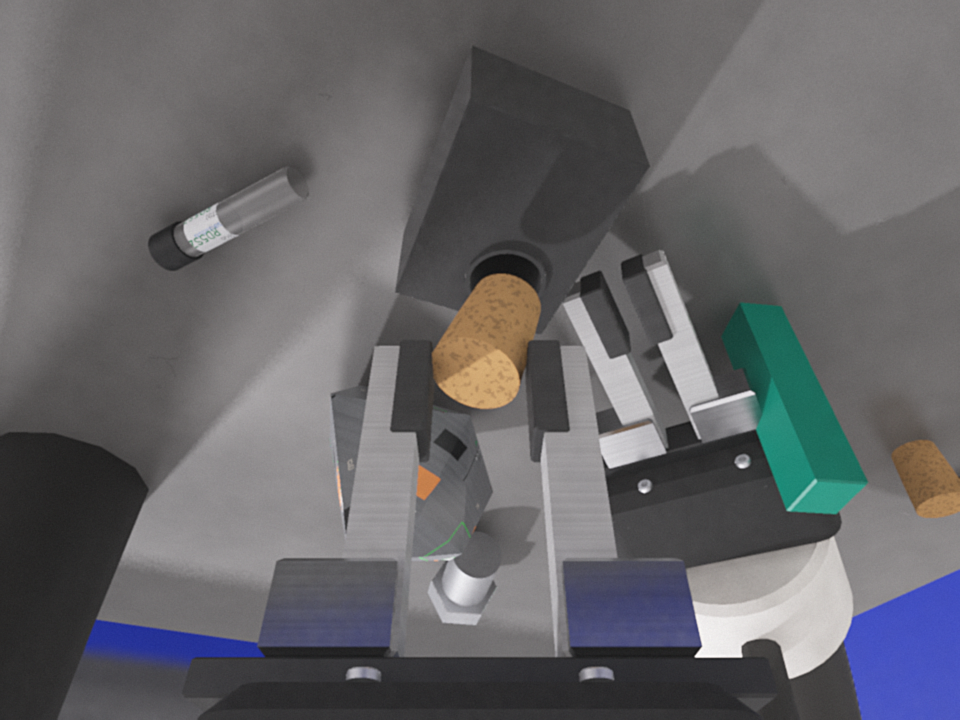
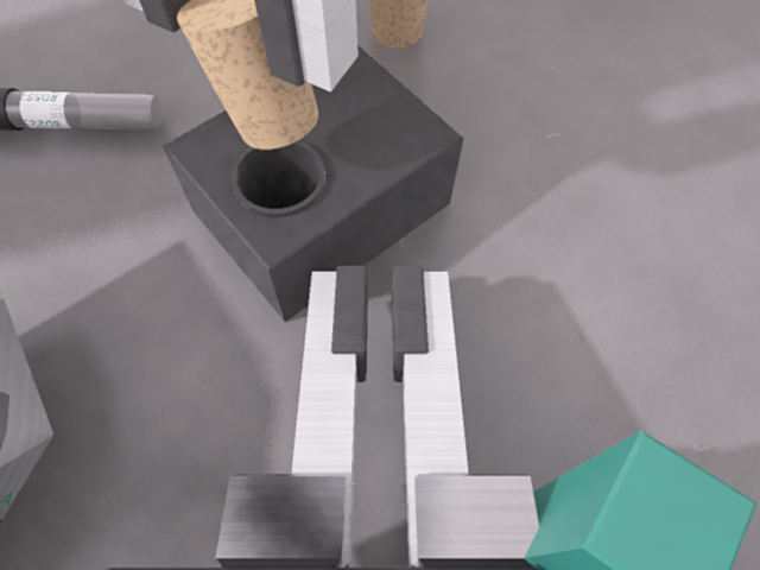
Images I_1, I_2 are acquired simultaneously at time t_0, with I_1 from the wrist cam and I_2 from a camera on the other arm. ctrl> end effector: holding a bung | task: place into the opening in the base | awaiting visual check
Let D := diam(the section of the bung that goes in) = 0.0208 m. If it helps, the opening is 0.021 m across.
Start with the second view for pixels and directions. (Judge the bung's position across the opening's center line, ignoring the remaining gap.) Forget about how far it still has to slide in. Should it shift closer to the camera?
Yes

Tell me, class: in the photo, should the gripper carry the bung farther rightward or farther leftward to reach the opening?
It should carry it farther leftward.

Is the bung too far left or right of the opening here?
right

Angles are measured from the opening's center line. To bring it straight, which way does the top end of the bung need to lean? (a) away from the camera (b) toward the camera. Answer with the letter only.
b

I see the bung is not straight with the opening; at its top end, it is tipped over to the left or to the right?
It is tipped to the left.
